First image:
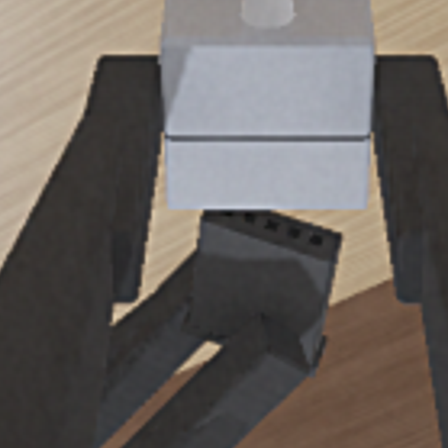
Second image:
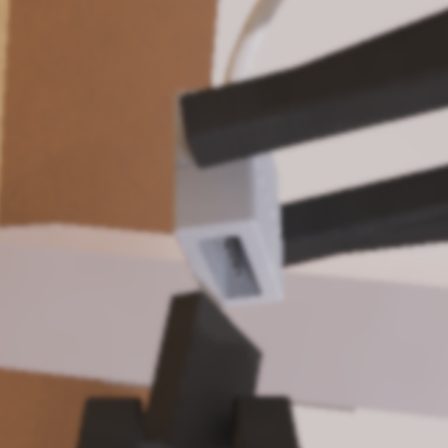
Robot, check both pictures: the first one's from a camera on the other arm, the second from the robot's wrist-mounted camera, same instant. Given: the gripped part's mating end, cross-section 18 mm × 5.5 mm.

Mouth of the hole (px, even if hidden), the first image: (267, 183)
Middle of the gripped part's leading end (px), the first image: (271, 225)
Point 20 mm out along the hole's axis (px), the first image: (267, 305)
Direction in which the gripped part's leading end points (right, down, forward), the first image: [0.11, -0.75, -0.65]
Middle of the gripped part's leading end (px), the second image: (218, 323)
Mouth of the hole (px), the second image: (231, 269)
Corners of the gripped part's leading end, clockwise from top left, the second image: (169, 293), (202, 287), (264, 352), (232, 356)
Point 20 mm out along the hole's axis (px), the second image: (234, 396)
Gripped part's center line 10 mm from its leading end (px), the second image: (206, 385)
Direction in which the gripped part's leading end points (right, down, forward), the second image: [0.16, -0.87, 0.47]
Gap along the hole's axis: 8.3 mm
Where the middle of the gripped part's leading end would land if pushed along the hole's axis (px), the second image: (217, 272)
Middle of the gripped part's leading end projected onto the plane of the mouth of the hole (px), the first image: (272, 172)

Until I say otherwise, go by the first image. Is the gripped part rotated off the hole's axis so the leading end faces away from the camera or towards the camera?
Towards

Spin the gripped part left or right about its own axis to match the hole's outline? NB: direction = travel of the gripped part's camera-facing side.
Right

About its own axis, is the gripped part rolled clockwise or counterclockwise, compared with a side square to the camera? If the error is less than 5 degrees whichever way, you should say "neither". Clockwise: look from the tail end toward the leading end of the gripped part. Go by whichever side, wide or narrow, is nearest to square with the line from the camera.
Counterclockwise

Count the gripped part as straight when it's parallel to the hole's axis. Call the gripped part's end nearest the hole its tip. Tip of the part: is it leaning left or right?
Right.

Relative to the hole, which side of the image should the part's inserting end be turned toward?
Left

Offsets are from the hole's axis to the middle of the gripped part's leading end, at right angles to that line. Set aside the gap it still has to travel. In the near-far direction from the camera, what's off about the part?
It's too far from the camera.

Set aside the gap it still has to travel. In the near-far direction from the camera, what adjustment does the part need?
Move it nearer the camera.

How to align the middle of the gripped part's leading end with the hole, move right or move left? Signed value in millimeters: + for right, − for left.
-0.6

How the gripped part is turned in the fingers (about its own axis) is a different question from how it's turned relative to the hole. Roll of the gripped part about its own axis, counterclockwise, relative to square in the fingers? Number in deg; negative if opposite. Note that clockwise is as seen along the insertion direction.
+31

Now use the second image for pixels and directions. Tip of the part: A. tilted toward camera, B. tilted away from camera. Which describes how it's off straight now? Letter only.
B

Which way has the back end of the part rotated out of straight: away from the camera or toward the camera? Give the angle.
Toward the camera, 4°

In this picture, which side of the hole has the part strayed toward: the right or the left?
It has strayed toward the left.

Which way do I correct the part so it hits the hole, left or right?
right
